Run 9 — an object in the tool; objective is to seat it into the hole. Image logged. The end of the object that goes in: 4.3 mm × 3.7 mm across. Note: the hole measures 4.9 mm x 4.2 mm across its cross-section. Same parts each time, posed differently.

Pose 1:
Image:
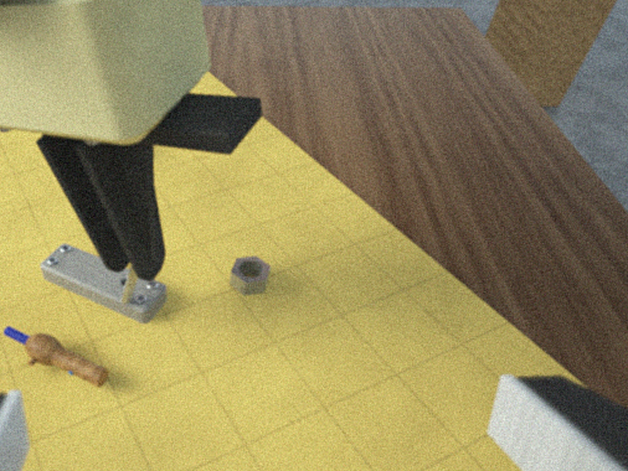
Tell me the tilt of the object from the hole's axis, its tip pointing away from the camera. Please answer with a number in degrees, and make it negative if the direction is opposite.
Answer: 5.0
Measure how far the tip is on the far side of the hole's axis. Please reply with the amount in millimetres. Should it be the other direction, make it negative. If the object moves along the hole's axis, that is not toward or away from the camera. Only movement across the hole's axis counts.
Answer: -11.7

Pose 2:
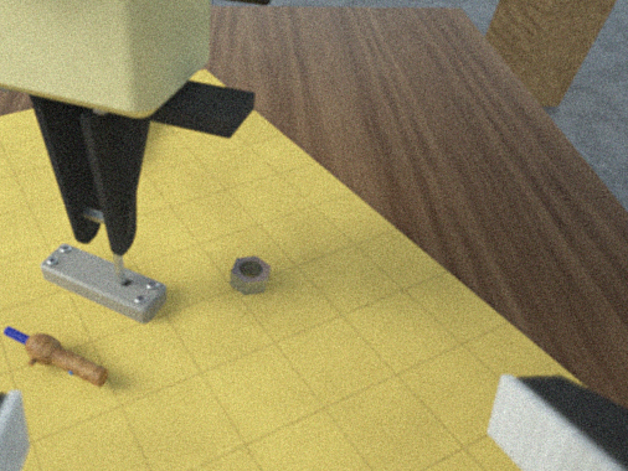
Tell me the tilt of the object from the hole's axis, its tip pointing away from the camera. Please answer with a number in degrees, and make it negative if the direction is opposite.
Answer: 2.9
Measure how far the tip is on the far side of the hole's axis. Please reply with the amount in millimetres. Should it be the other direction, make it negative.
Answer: 0.0
